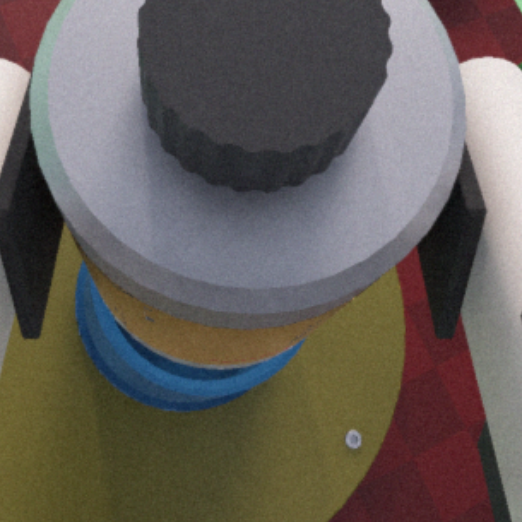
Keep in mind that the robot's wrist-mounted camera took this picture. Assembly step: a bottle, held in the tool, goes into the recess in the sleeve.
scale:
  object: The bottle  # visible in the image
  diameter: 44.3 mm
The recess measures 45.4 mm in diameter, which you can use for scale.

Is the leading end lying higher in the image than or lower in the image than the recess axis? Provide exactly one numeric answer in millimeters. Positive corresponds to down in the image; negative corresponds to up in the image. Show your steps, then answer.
Leading end at (219, 237), recess at (208, 275)
Gap along the axis ≈ 45.8 mm
Pushed straight in, it lands at (179, 283)
Its miss has a component of 9.7 px down in the image
Scale that way ≈ 4.48 px/mm
Offset = 9.7 / 4.48 = 2.2 mm
Answer: 2.2
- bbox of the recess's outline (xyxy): [106, 178, 305, 379]
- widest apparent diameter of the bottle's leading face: 233 px
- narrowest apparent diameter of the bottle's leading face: 227 px
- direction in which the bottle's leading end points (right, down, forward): [-0.07, 0.33, 0.94]
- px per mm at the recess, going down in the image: 4.5
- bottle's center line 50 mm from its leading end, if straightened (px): (300, 144)
